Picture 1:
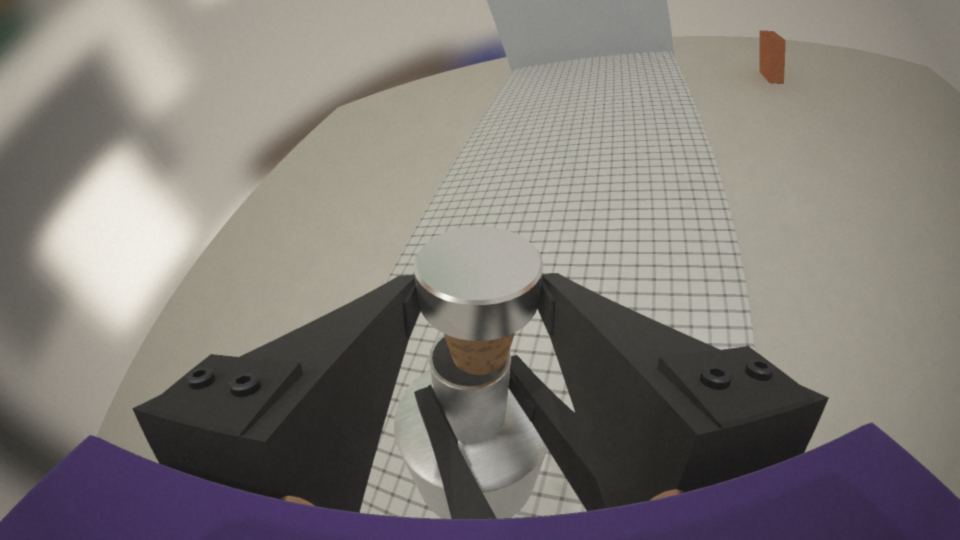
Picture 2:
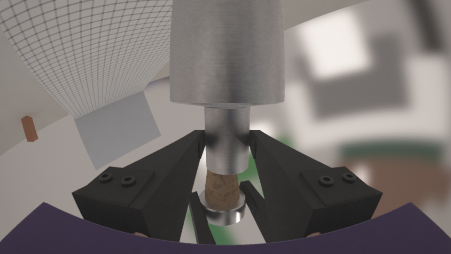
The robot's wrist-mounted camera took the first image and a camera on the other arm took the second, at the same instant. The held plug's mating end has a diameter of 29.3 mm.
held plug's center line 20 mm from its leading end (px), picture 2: (222, 187)
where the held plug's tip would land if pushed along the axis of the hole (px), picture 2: (221, 165)
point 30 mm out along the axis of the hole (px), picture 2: (227, 196)

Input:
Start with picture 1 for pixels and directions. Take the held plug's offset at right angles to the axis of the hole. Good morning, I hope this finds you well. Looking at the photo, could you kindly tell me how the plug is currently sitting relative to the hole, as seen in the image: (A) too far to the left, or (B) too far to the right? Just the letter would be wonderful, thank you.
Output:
B

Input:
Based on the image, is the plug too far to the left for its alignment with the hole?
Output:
No

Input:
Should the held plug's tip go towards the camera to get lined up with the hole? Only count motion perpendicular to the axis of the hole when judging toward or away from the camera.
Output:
yes
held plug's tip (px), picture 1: (479, 352)
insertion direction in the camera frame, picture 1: [0.00, 0.78, 0.62]
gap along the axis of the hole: 0.1 mm
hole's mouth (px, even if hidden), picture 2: (227, 165)
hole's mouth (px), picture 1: (469, 355)
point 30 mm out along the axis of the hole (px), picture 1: (466, 299)
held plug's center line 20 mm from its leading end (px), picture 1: (479, 317)
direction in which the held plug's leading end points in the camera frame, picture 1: [0.00, 0.78, 0.62]
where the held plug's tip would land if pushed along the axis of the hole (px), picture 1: (479, 352)
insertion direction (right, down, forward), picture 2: [0.00, -0.97, -0.23]
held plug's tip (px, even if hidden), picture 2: (221, 165)
